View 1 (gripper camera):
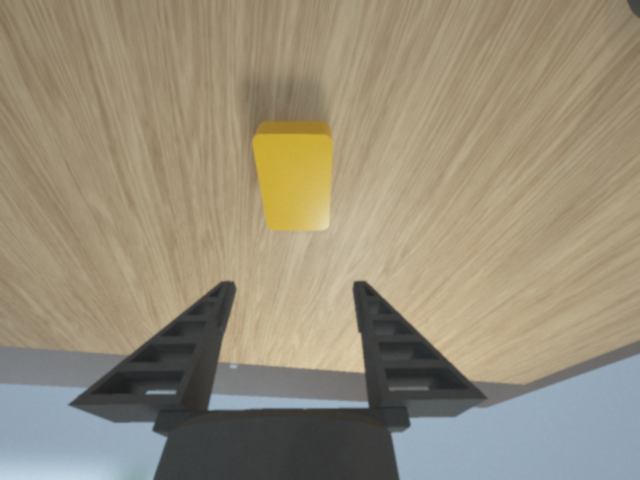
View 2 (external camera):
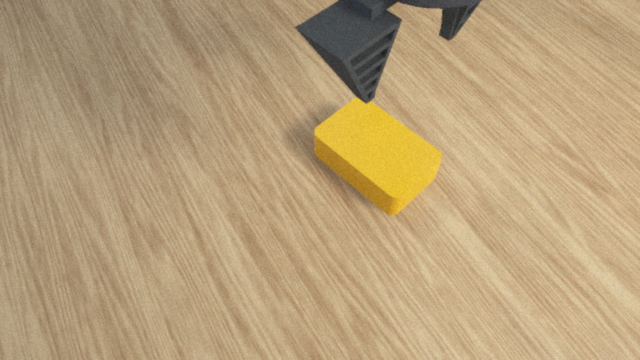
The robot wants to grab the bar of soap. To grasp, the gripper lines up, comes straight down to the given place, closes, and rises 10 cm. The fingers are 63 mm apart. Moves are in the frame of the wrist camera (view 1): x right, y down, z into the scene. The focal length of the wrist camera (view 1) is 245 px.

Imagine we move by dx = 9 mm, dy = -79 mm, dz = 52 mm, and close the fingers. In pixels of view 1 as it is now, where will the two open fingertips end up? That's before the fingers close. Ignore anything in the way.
(272, 166) and (355, 167)

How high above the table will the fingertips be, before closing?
10 mm

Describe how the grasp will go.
A finger hits the bar of soap on the way in.
